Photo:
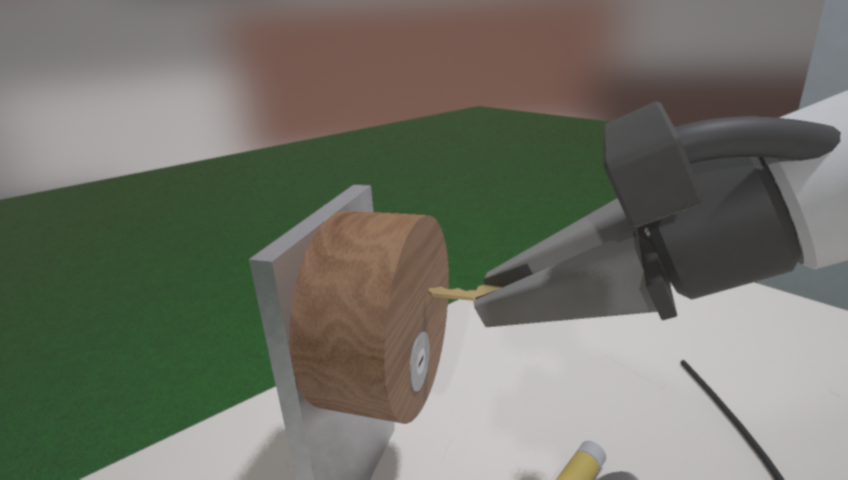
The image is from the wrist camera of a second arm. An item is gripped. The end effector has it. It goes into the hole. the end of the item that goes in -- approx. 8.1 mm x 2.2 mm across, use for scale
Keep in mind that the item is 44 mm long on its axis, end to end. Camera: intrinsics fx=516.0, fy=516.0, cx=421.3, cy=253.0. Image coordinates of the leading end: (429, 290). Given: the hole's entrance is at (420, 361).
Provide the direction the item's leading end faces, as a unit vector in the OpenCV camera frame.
[-0.95, -0.08, 0.29]

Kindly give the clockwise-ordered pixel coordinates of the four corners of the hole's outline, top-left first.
(423, 354), (423, 358), (418, 368), (418, 364)

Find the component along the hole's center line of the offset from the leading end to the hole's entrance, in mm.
1.2 mm

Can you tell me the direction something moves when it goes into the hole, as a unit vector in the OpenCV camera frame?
[-0.95, -0.08, 0.29]

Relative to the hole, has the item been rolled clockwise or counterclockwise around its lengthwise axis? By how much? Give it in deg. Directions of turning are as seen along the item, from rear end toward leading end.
Unclear from this view: somewhere between 8 degrees clockwise and 24 degrees counterclockwise. A closer look or another angle would help.

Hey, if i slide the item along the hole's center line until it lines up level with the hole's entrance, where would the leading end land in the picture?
(426, 290)

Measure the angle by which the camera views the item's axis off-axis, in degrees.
74 degrees

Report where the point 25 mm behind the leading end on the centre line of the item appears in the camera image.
(474, 295)
